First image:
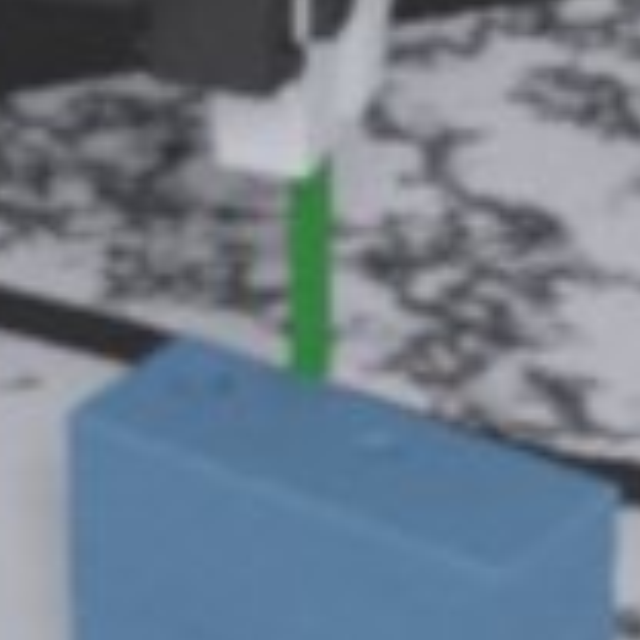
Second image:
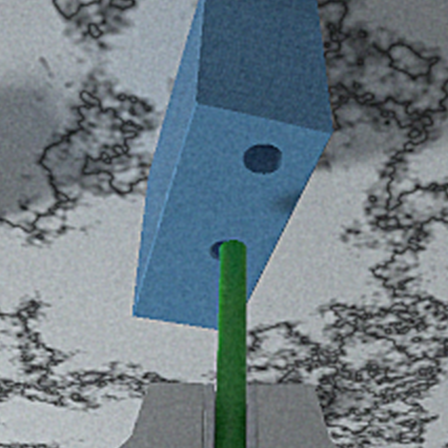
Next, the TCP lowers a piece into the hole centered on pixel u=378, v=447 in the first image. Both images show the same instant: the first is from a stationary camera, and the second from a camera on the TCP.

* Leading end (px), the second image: (233, 248)
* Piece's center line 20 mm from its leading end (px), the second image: (232, 341)
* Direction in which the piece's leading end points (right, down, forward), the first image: [-0.03, 0.92, 0.40]

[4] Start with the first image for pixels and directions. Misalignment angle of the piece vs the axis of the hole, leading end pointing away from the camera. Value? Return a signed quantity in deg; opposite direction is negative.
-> 0

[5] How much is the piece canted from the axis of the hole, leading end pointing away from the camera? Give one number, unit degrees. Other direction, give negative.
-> 0
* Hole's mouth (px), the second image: (224, 251)
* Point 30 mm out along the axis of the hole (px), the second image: (221, 384)
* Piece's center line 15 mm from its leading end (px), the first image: (310, 255)
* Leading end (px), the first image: (309, 371)

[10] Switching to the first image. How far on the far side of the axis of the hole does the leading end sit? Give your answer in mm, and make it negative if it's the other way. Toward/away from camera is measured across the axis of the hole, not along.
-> +5
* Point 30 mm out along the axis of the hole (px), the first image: (380, 215)
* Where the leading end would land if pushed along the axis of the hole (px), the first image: (309, 426)
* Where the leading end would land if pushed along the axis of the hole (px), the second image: (234, 219)

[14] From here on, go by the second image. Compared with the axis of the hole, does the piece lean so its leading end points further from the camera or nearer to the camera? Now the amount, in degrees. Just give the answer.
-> 0°
